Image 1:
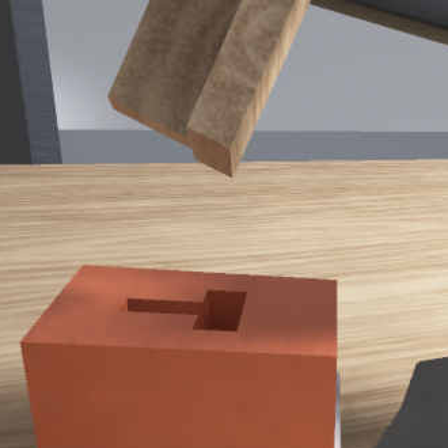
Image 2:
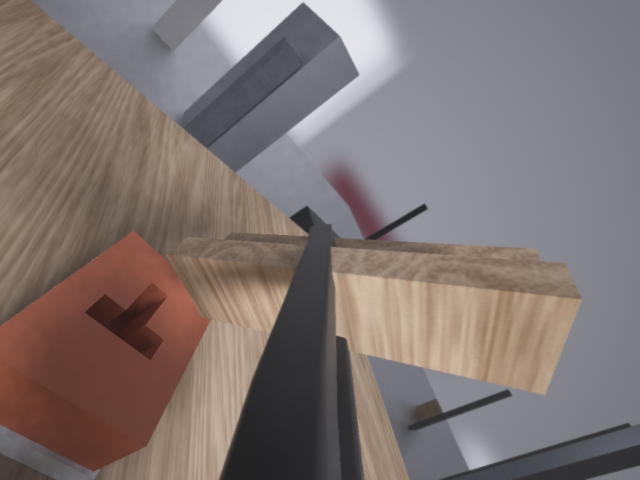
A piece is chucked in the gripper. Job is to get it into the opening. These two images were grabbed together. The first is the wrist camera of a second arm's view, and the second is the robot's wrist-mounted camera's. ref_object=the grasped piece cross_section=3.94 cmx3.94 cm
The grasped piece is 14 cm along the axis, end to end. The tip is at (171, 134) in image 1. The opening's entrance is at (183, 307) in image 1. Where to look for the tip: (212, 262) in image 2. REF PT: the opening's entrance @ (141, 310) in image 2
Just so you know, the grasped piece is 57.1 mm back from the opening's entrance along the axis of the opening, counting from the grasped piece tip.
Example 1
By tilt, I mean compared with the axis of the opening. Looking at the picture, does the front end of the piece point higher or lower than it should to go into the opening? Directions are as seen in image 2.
higher
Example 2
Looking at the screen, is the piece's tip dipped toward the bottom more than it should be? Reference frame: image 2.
No
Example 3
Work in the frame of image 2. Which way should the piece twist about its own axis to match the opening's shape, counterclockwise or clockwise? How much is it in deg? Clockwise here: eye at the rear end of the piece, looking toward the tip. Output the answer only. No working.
0 degrees
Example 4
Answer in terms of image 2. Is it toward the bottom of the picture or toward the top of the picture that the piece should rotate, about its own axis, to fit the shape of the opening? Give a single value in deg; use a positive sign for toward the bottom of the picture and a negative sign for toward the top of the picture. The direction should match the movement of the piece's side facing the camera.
0
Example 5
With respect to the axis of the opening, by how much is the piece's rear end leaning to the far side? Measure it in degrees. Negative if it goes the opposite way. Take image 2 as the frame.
-18
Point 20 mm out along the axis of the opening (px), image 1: (179, 250)
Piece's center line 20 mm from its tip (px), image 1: (197, 76)
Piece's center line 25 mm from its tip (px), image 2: (251, 266)
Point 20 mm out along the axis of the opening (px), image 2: (164, 294)
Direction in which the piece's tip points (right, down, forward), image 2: [-0.91, -0.05, 0.42]
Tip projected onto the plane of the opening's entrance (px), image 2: (142, 310)
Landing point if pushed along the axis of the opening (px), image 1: (183, 307)
